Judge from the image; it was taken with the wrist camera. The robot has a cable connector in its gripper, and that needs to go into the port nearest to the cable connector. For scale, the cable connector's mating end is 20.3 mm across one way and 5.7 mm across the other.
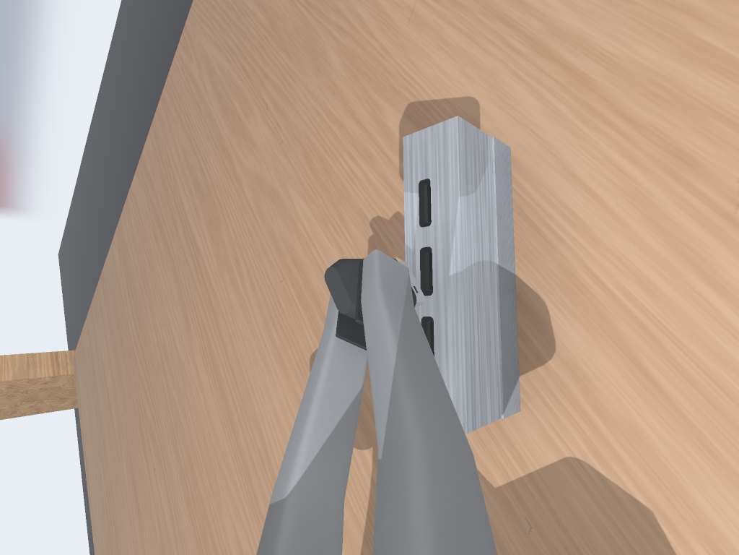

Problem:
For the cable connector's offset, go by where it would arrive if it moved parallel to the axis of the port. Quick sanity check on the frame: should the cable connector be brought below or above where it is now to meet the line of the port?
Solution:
Above

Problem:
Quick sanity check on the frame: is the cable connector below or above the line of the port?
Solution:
Below

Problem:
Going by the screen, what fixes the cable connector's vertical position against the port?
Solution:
Bring it higher

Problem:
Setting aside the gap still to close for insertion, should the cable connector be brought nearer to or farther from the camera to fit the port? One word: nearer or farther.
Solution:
nearer

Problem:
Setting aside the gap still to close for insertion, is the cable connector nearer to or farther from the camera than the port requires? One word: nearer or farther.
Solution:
farther

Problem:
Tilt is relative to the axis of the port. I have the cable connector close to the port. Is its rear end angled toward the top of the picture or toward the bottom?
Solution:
Bottom

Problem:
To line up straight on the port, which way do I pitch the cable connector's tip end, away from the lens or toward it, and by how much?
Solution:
Toward the lens, 2°

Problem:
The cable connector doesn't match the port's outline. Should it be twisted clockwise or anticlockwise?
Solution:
clockwise

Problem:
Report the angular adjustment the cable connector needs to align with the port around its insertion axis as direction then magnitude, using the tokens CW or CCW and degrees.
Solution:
CW 28
